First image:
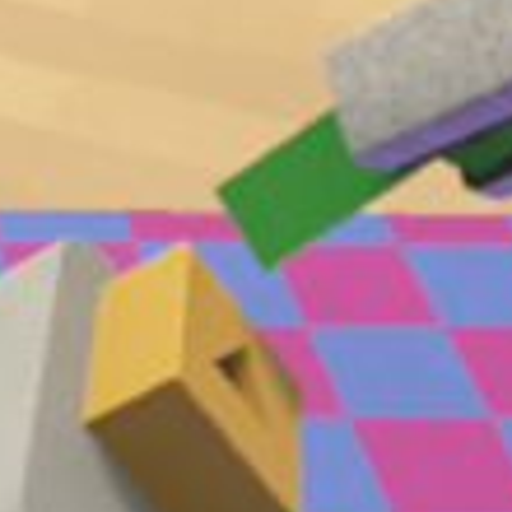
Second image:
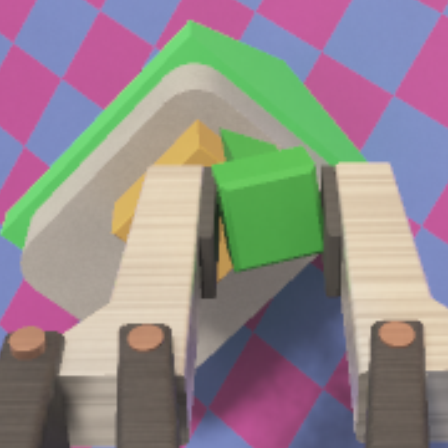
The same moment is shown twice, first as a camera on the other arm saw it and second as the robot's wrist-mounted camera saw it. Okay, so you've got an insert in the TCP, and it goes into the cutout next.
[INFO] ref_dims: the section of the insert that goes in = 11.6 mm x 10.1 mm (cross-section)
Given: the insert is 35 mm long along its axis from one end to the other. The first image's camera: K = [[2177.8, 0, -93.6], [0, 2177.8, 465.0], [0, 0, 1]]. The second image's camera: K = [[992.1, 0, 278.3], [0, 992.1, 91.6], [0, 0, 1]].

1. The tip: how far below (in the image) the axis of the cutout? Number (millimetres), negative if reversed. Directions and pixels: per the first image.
-14.7

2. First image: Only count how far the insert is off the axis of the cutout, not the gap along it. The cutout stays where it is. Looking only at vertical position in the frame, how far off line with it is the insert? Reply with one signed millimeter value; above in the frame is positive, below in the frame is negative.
+14.7 mm
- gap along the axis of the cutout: 3.8 mm
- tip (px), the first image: [246, 233]
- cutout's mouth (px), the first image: [243, 380]
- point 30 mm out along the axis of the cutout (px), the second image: [204, 312]

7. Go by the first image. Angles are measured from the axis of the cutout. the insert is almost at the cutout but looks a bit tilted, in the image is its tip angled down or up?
its tip is angled down.

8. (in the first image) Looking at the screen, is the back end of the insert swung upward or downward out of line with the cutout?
upward

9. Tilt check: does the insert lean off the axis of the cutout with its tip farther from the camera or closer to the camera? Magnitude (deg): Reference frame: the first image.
7.7 degrees closer
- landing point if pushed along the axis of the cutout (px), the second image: [240, 143]
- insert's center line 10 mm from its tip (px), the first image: [318, 184]
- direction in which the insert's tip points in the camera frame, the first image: [-0.78, 0.52, 0.36]

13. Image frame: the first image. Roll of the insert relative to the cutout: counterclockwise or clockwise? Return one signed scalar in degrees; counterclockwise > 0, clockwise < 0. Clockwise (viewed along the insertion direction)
-38.4
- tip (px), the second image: [241, 152]
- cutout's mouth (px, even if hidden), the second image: [200, 224]
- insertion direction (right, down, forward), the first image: [-0.77, 0.41, 0.48]

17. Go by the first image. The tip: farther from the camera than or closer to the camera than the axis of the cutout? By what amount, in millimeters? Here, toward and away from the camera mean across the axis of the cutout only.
13.2 mm farther
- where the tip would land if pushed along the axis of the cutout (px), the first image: [218, 248]

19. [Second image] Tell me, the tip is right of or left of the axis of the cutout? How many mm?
9.3 mm right

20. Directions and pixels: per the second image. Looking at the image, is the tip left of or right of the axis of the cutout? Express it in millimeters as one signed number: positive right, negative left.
9.3
